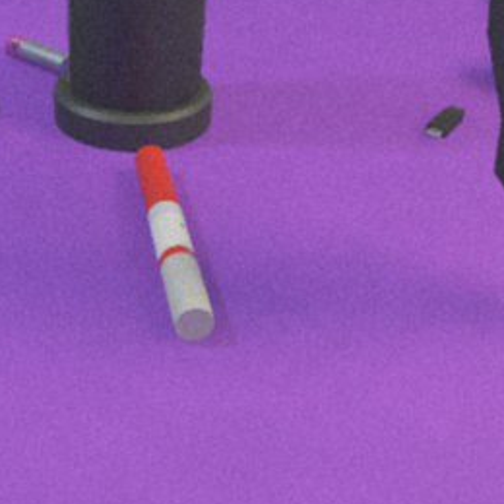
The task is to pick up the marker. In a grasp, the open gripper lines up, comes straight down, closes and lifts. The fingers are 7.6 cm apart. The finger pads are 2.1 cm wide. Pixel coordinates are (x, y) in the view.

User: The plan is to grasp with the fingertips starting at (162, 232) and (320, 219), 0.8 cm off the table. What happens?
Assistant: A finger hits the marker on the way in.
